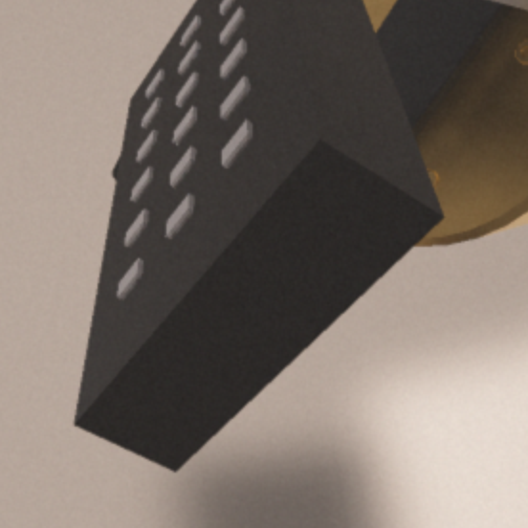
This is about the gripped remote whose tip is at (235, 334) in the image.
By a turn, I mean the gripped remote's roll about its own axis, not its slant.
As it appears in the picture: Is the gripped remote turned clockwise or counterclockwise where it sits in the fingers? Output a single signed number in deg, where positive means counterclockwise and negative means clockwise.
-8
